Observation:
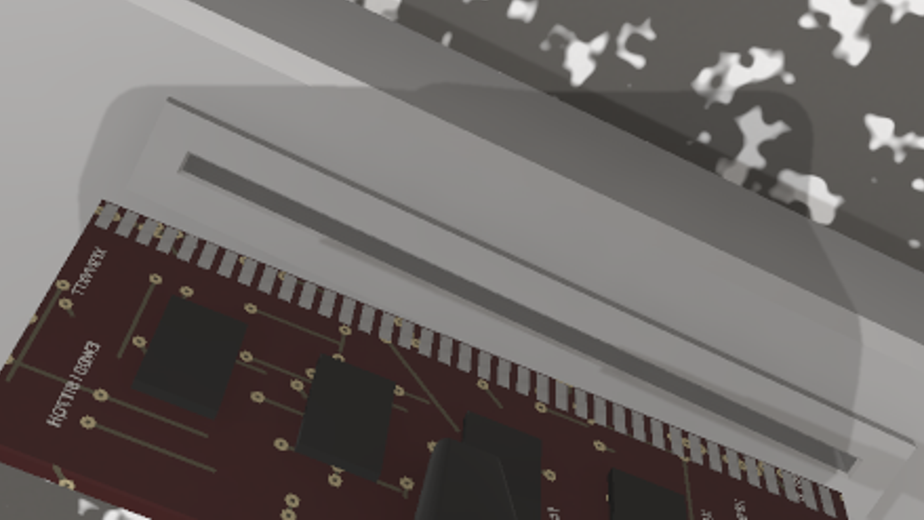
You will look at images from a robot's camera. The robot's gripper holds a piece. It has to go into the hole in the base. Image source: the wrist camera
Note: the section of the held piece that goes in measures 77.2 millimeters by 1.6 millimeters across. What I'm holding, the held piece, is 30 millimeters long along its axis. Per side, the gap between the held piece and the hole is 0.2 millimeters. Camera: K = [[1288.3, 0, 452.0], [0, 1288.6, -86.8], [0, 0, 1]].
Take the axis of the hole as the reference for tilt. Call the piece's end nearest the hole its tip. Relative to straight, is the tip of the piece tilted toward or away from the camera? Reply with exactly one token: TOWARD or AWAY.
TOWARD
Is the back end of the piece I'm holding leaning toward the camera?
No.
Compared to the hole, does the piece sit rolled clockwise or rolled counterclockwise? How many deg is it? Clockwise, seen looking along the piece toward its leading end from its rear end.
Counterclockwise, 3 degrees
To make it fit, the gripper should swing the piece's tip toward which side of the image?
Left
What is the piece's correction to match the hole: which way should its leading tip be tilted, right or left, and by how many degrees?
Left, 2 degrees
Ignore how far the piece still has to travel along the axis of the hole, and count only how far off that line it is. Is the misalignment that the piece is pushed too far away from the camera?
No
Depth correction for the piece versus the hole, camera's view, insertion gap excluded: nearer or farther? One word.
farther
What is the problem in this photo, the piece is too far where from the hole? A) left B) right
A
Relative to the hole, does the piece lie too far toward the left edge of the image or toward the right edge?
It lies too far toward the left edge.
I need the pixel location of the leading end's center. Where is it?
[476, 353]
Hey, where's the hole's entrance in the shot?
[527, 320]
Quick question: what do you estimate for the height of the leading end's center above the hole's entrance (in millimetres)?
9.5 mm
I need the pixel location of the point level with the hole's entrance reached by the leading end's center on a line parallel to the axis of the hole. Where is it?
[478, 297]
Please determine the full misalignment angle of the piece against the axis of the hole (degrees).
5 degrees
